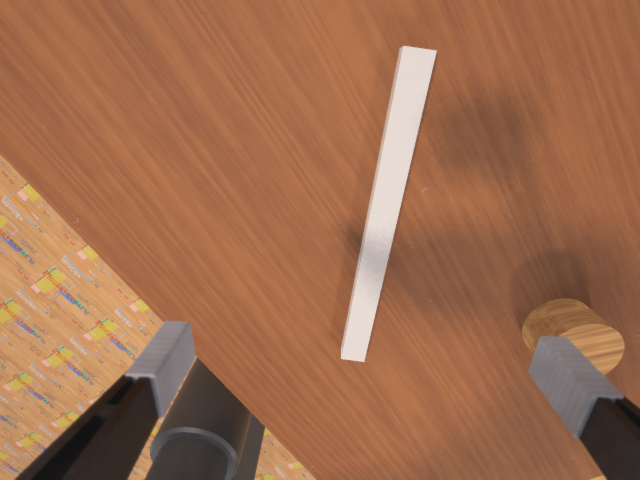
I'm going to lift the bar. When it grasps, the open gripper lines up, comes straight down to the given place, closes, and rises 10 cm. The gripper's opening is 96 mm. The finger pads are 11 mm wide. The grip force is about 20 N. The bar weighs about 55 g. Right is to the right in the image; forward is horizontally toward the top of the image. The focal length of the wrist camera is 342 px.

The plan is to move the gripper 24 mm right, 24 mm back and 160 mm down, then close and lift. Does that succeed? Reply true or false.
true

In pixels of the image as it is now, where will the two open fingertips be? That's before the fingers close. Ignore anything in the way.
[312, 226] and [442, 230]

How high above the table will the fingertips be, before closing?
6 mm
